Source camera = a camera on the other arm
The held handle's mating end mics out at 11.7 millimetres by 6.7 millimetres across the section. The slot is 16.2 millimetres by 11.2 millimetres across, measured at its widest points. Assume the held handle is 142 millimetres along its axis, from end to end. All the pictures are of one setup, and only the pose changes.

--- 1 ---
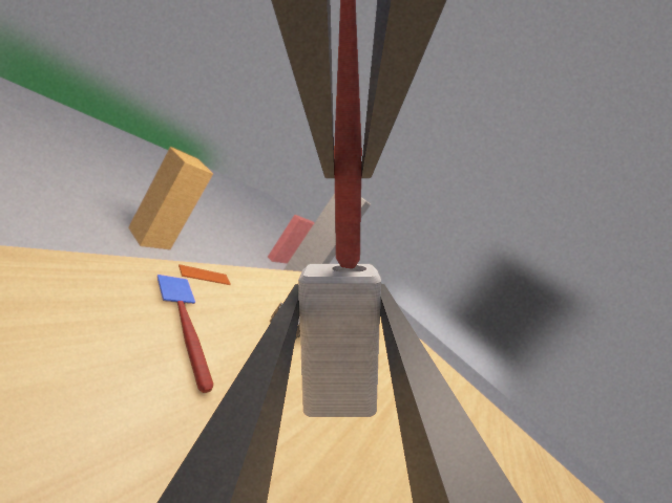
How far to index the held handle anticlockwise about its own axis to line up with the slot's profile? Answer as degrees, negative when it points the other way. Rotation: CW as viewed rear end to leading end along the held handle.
23

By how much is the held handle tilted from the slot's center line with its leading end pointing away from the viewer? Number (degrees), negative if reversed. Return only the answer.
6
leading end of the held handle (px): [347, 266]
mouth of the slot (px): [349, 268]
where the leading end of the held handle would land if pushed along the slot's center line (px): [347, 268]
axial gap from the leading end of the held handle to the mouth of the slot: 1.0 mm

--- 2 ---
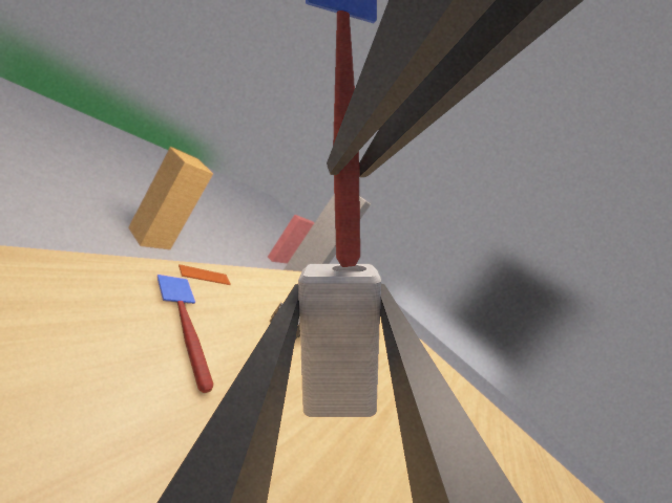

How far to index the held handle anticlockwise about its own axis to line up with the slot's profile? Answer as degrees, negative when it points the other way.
-25

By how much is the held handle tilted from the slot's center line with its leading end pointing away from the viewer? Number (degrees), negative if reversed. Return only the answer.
-3
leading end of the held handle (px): [348, 265]
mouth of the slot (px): [349, 268]
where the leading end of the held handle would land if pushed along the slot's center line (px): [348, 269]
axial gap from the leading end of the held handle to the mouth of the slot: 2.0 mm

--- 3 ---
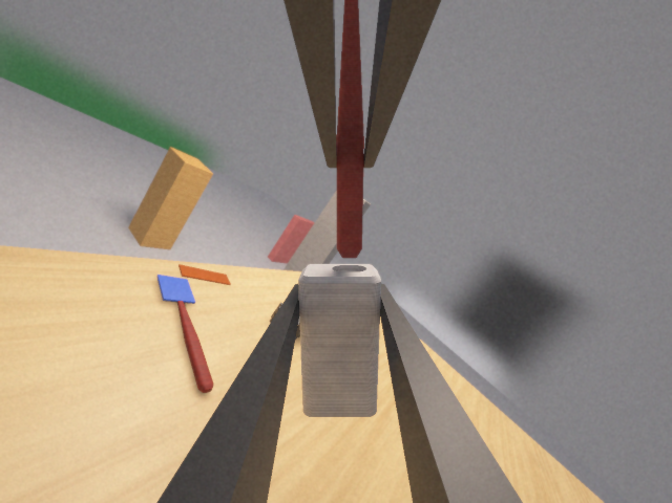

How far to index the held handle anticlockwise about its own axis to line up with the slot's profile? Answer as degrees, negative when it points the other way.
0

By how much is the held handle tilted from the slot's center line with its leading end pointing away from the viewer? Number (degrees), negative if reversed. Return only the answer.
0
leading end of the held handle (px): [349, 257]
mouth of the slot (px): [349, 268]
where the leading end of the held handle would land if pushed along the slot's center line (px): [349, 268]
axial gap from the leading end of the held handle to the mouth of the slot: 5.4 mm

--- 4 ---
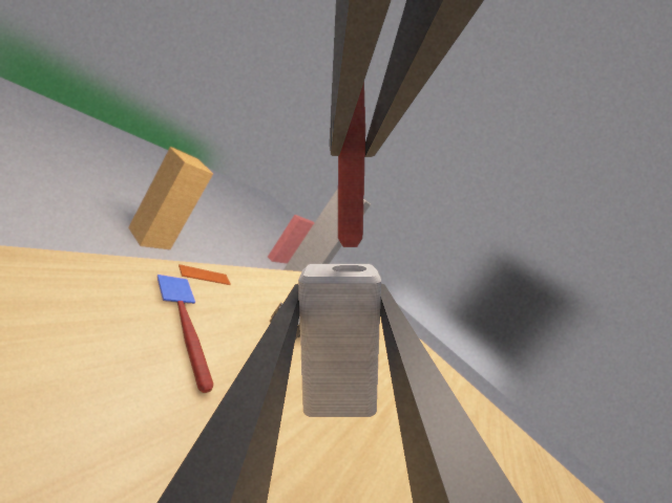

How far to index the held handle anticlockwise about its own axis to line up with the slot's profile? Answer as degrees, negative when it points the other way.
0

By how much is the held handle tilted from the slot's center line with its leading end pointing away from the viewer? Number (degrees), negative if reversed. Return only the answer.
0
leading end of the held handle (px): [350, 246]
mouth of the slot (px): [349, 268]
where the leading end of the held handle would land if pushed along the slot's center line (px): [349, 267]
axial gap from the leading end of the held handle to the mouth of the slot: 10.2 mm

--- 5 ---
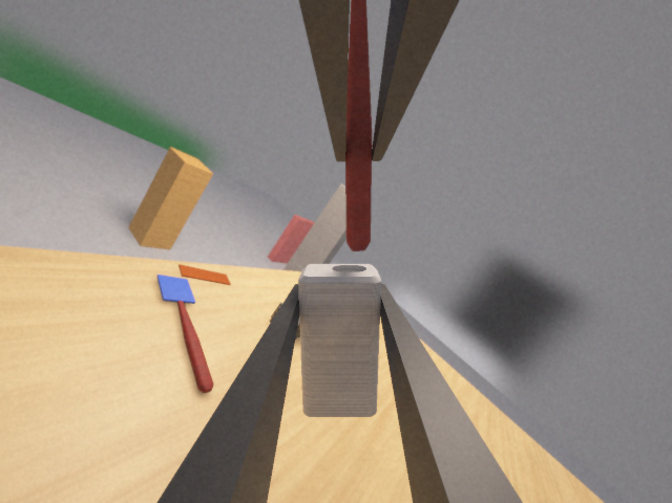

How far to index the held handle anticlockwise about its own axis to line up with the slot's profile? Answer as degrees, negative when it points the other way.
-19

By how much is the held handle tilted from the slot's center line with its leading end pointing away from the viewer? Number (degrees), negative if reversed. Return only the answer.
4
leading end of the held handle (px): [358, 250]
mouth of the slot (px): [349, 268]
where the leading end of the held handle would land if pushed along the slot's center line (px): [358, 266]
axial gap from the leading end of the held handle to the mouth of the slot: 8.2 mm

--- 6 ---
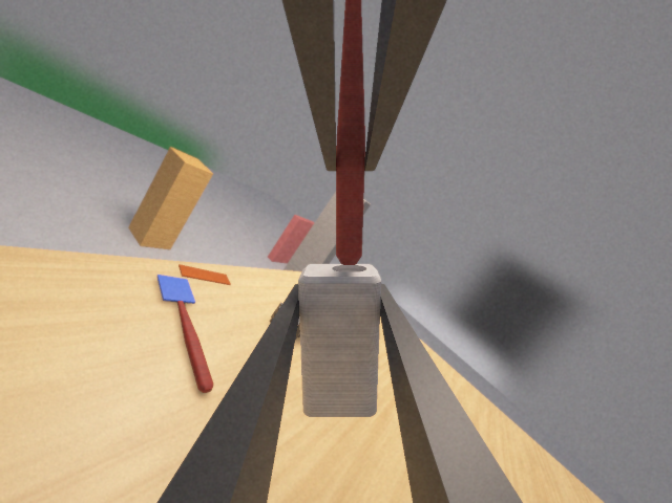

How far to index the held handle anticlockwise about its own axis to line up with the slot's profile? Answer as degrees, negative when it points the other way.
0

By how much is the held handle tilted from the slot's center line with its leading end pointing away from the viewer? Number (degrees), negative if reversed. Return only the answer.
2
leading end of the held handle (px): [348, 263]
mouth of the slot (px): [349, 268]
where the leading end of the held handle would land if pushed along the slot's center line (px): [348, 271]
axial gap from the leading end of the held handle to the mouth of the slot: 3.6 mm

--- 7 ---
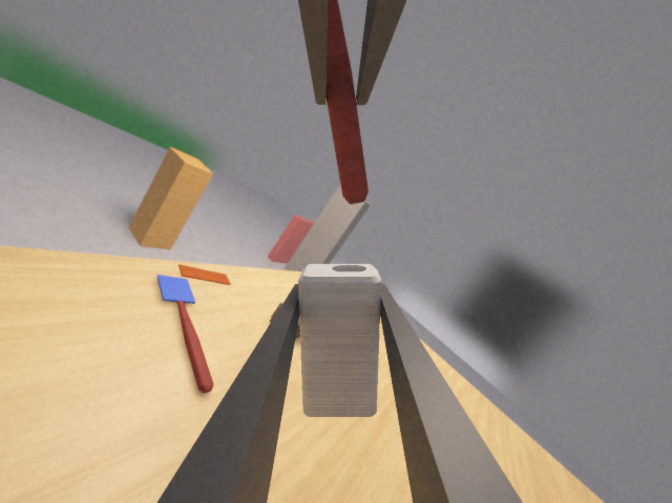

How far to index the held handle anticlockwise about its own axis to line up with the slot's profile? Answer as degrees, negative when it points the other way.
-4

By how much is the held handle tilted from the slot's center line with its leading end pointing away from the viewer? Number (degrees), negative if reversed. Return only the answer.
5
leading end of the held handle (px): [356, 202]
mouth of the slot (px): [349, 268]
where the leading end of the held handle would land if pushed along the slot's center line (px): [356, 268]
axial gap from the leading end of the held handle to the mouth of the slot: 30.3 mm

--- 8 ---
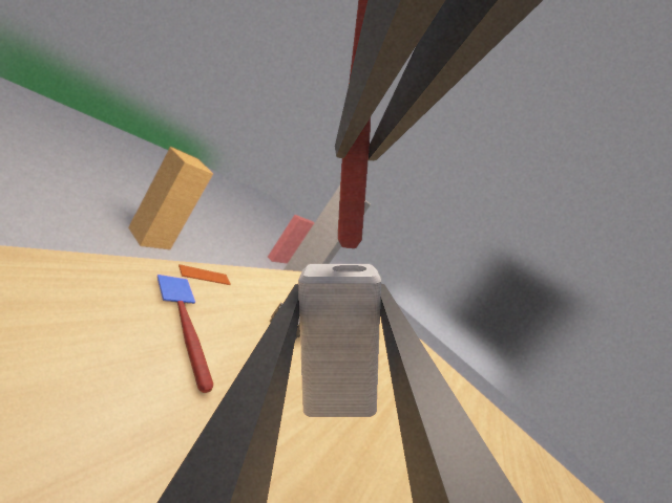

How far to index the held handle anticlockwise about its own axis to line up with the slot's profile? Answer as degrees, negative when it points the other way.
8

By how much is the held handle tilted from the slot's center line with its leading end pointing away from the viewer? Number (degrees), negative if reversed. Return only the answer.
0
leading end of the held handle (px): [349, 247]
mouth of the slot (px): [349, 268]
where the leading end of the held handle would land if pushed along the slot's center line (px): [348, 266]
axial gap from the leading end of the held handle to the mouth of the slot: 9.3 mm
